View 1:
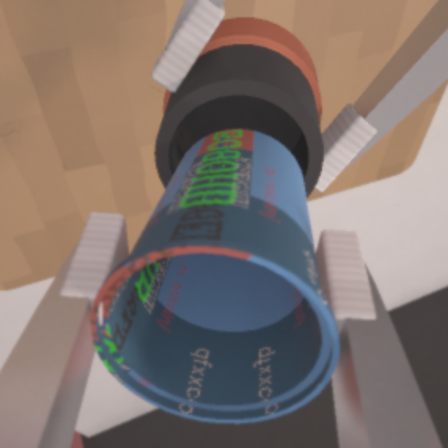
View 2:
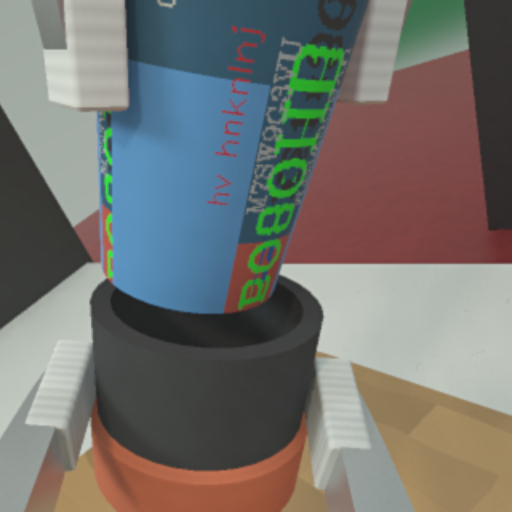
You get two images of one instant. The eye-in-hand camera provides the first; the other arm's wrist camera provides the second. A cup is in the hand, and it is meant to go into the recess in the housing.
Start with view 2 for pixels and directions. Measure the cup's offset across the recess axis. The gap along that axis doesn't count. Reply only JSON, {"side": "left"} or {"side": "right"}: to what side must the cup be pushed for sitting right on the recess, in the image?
{"side": "right"}
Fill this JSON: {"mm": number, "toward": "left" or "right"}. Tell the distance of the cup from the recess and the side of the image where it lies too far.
{"mm": 3.5, "toward": "left"}
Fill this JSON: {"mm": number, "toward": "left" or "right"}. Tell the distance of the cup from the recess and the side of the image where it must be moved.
{"mm": 3.5, "toward": "right"}
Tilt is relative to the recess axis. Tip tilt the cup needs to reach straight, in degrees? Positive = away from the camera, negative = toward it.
-3°
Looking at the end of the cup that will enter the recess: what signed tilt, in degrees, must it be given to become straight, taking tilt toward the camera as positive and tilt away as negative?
3°
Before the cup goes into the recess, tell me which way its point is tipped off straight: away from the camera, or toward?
Away
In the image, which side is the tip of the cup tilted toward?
Left
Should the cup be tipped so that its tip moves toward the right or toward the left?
Its tip should move toward the right.
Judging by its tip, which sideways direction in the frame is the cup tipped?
Left
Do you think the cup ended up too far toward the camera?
No
